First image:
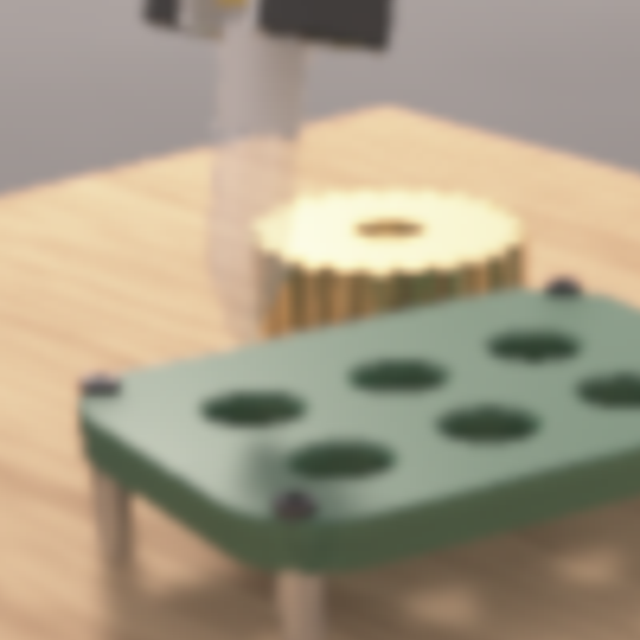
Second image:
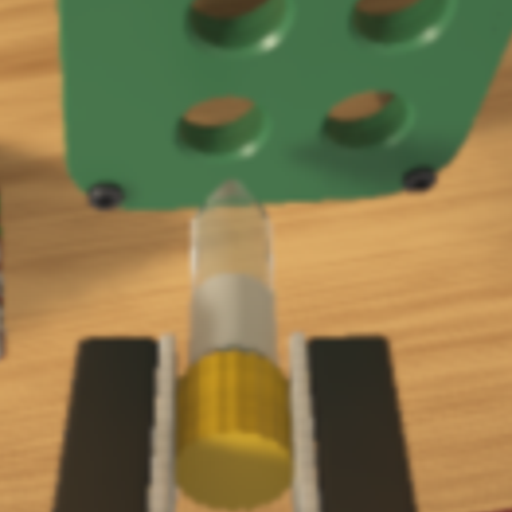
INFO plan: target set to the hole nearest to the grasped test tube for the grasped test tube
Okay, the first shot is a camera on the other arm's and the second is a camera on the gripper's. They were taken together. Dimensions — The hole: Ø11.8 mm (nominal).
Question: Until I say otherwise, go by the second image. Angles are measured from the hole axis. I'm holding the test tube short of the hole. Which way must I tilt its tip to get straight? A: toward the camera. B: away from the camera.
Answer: A

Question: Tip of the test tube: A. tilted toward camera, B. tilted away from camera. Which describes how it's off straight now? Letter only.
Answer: B

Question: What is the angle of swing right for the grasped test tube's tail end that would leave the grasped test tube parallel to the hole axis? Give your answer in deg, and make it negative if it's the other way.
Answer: 6

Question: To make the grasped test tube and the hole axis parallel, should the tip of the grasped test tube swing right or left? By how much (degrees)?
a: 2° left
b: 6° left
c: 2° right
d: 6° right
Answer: b

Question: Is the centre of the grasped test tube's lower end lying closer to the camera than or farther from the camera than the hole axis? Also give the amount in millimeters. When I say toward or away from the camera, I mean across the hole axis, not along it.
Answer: Farther, 1.1 mm
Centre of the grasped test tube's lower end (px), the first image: (240, 340)
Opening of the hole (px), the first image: (253, 408)
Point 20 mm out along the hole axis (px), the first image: (240, 245)
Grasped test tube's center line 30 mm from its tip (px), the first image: (263, 78)
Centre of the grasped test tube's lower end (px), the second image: (231, 186)
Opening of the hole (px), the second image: (222, 131)
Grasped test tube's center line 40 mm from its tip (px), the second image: (233, 410)
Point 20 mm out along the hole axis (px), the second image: (245, 252)
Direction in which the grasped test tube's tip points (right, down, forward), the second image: [0.00, -0.65, 0.76]
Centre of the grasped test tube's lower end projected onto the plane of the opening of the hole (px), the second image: (222, 136)
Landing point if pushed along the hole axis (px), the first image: (246, 410)

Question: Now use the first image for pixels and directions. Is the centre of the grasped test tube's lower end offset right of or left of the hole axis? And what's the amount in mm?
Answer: Left, 0.9 mm
